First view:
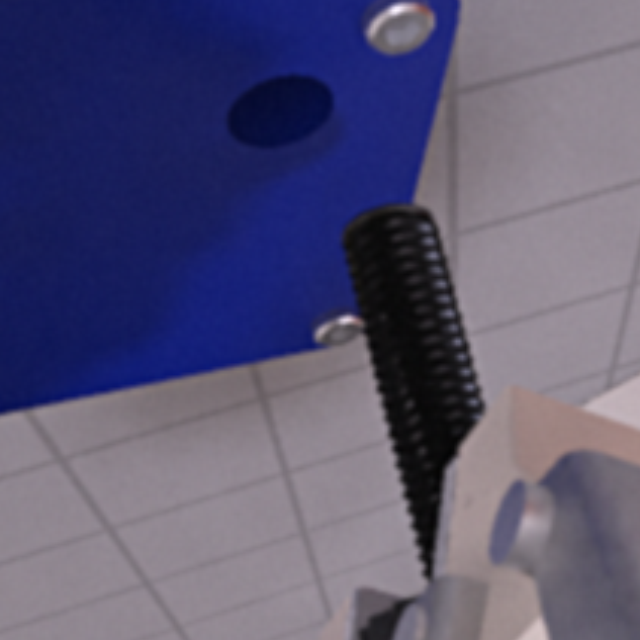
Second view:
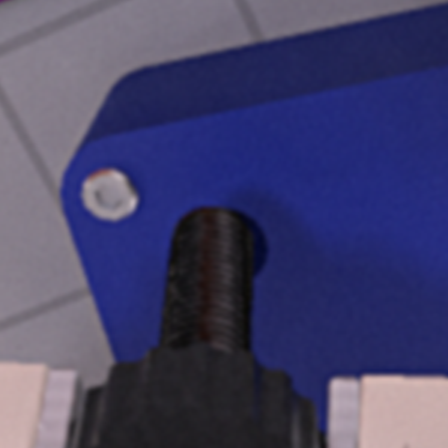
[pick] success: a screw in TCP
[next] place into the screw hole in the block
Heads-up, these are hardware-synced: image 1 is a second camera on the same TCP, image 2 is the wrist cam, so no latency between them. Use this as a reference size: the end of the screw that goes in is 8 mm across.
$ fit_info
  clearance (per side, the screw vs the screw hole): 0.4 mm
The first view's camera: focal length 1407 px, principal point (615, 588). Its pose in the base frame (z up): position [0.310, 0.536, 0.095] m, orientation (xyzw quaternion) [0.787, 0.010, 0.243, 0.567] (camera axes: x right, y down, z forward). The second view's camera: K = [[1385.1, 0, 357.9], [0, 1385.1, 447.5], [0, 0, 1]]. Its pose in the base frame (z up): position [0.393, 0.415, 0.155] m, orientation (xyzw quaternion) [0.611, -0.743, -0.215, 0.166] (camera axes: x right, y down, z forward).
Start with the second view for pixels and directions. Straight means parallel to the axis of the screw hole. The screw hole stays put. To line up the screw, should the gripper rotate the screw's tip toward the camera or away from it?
Rotate the tip 4° away from the camera.
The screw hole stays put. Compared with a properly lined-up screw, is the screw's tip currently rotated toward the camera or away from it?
The tip is rotated 4° toward the camera.
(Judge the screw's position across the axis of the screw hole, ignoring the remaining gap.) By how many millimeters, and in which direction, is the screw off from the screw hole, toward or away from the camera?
5 mm toward the camera
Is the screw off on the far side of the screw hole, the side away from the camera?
No
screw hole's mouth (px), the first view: (281, 112)
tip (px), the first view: (388, 227)
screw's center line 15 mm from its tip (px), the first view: (430, 396)
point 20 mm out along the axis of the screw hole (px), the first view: (362, 326)
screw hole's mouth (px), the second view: (225, 248)
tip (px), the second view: (212, 241)
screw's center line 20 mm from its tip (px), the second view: (204, 359)
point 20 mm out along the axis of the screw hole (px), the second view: (203, 337)
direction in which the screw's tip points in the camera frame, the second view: [-0.05, -0.60, 0.80]
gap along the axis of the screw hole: 0.011 m
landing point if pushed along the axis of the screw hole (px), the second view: (224, 197)
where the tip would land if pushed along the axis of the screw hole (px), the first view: (343, 114)
